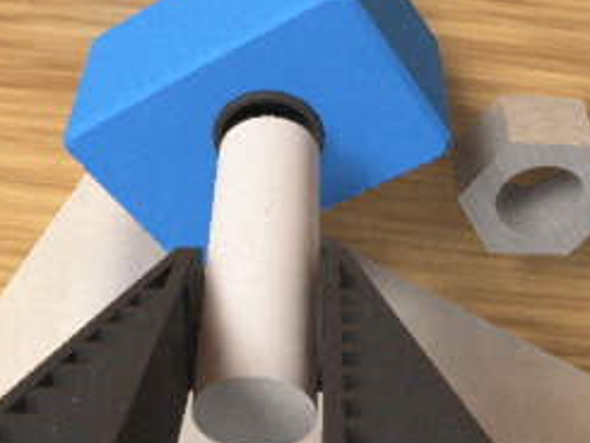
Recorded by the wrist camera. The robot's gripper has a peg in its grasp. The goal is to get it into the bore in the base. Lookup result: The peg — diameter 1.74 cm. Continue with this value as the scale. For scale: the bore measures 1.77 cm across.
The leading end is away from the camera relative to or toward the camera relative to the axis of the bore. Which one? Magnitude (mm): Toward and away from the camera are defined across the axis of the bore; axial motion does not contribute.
5.3 mm toward

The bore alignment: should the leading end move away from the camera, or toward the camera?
Away

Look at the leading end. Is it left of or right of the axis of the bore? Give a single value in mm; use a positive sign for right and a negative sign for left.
0.4

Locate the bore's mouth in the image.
(268, 140)

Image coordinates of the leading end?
(269, 156)

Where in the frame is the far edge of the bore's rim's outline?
(265, 176)

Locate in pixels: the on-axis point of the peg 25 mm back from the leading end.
(263, 259)

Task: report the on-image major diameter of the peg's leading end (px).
100

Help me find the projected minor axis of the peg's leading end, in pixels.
77

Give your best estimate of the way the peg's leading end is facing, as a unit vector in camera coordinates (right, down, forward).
[-0.01, -0.70, 0.71]

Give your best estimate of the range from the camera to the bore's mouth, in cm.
19.9 cm

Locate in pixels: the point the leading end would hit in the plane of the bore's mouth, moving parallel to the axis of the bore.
(272, 117)

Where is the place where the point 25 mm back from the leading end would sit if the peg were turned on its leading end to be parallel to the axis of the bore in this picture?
(263, 259)

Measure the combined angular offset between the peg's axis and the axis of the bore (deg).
0
